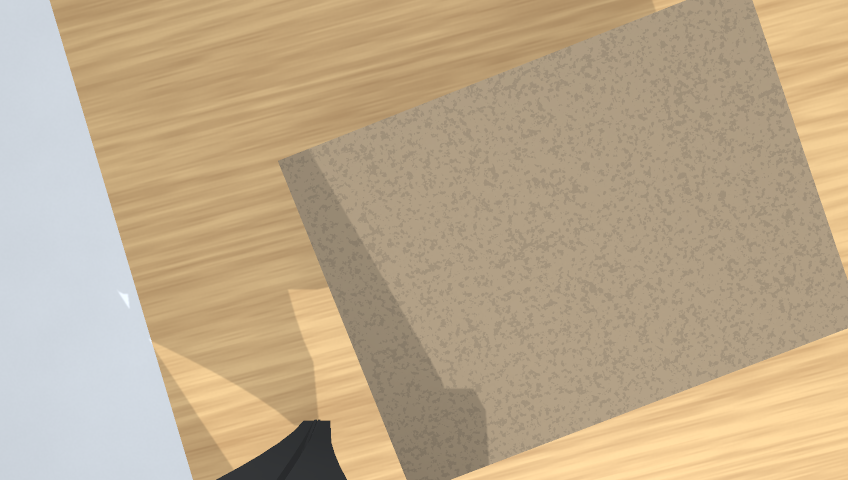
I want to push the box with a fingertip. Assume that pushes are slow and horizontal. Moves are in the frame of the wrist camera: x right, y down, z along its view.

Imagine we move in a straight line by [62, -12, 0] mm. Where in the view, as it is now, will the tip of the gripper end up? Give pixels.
[540, 403]

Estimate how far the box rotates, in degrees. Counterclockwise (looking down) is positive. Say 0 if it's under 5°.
31
